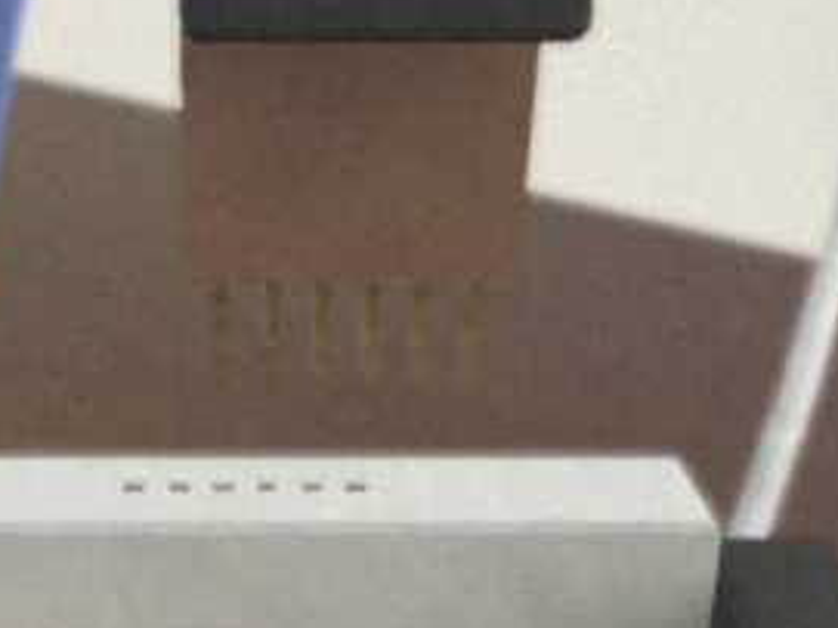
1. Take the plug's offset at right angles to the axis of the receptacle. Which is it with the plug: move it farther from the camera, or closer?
Move it farther from the camera, 6 mm.
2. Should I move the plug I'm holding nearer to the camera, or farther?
I should move it farther.
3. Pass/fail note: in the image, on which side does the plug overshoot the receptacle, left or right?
Right
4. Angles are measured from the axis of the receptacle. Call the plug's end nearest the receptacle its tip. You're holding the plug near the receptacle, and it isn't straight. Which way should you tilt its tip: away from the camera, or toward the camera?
toward
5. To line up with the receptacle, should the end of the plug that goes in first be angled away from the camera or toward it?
toward
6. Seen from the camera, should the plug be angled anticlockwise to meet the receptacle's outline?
No
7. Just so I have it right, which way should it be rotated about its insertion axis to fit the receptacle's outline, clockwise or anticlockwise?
Clockwise
